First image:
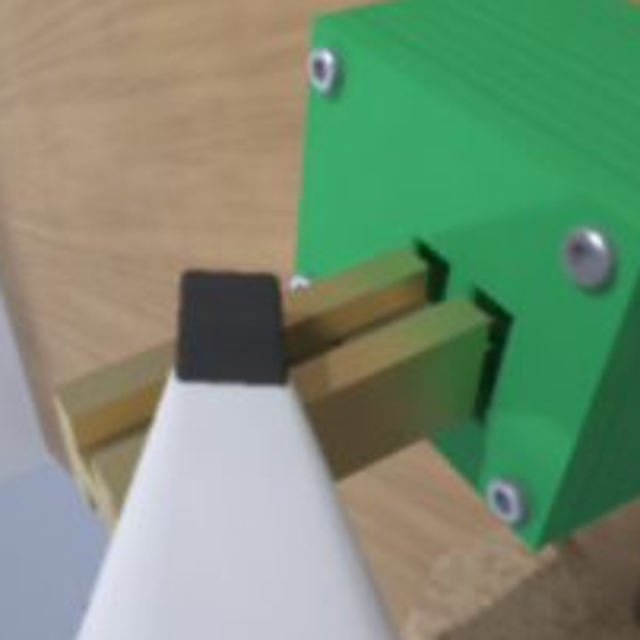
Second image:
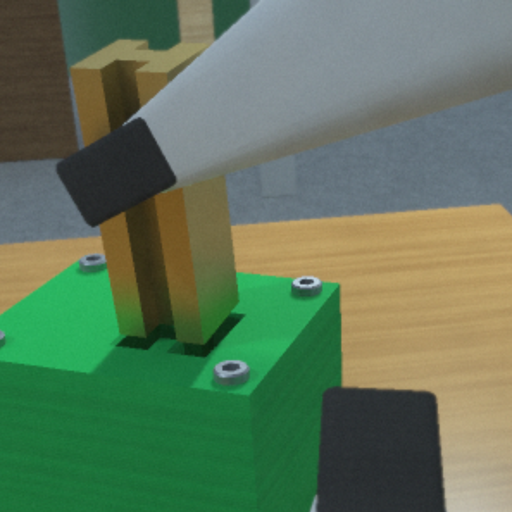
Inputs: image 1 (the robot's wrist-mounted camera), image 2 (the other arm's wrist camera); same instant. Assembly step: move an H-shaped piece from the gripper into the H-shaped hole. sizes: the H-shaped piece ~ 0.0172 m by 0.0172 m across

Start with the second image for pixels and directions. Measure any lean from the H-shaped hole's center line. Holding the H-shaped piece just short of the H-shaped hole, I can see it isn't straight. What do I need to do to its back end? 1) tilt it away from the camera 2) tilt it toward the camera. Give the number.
1
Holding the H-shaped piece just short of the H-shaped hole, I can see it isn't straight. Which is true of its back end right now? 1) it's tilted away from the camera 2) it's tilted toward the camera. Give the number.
2
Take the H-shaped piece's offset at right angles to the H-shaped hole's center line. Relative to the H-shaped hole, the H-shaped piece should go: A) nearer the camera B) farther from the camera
A
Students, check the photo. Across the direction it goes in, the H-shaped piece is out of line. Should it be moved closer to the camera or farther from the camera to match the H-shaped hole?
Closer
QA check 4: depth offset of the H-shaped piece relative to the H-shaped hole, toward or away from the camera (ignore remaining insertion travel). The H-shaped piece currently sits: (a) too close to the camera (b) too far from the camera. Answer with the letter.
b
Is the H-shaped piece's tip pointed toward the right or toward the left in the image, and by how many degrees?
Toward the right, 2°
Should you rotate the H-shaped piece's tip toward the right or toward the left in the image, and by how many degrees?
Toward the left, 2°
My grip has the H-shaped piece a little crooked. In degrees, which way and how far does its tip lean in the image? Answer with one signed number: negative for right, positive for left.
-2°
